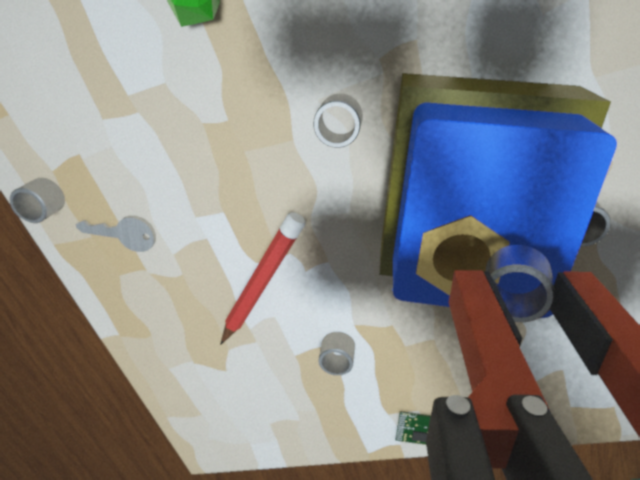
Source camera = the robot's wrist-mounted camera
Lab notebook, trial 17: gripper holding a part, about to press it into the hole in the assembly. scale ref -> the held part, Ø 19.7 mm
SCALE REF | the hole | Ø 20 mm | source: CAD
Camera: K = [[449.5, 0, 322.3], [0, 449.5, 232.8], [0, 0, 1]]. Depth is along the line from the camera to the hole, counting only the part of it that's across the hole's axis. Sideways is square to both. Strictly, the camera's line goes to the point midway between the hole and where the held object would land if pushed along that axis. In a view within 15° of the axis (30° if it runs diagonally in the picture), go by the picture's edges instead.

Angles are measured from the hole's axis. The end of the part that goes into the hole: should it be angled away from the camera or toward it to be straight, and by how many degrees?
Toward the camera, 10°
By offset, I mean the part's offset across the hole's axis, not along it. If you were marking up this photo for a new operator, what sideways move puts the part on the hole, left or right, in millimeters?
Left, 16 mm
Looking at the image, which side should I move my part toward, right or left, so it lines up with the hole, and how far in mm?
Left, 16 mm
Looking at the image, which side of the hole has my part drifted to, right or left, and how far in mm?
Right, 16 mm
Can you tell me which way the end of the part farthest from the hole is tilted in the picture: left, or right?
Left
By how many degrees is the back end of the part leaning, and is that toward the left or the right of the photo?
10°, toward the left.
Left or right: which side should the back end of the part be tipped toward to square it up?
Right
